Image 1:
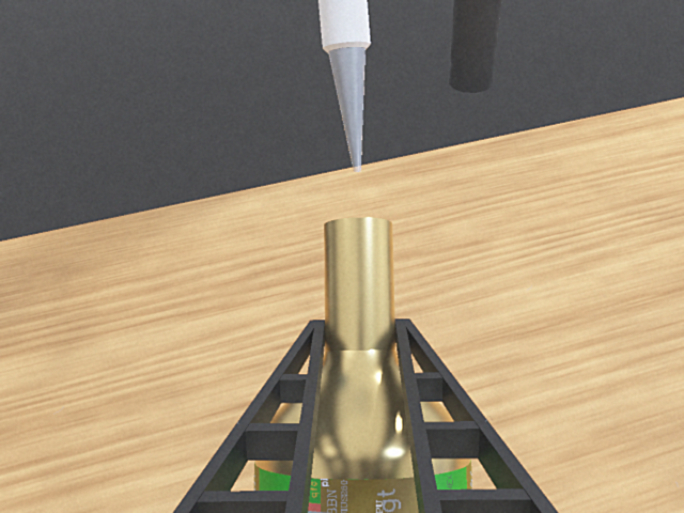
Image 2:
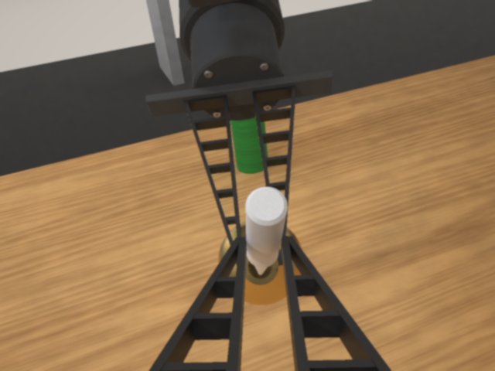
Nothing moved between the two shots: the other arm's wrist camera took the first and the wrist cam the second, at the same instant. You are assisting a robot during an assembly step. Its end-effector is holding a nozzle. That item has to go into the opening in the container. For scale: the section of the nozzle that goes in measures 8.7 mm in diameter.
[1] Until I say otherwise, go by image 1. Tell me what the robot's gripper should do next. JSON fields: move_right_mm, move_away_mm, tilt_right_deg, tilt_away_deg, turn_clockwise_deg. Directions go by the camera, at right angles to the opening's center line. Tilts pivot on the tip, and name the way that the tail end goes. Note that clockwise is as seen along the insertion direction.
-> {"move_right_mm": 0.0, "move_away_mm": -1.9, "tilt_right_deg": 4, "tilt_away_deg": 18, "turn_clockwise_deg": 0}
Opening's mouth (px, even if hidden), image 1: (358, 224)
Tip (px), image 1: (357, 171)
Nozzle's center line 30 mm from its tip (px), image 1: (346, 43)
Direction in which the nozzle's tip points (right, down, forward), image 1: [0.09, 0.98, 0.15]
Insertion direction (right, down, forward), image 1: [0.01, 0.99, -0.15]
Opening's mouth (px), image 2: (260, 266)
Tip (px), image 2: (260, 272)
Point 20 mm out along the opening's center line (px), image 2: (259, 269)
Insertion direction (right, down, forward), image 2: [0.04, 0.12, 0.99]
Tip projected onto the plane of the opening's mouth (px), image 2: (260, 270)
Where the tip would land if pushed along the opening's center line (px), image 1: (358, 226)

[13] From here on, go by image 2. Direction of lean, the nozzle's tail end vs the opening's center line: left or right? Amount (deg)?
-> Right, 2 degrees

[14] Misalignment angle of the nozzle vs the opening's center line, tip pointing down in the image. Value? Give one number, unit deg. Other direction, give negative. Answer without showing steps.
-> 18

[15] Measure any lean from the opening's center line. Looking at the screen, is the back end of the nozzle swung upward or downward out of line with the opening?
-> upward
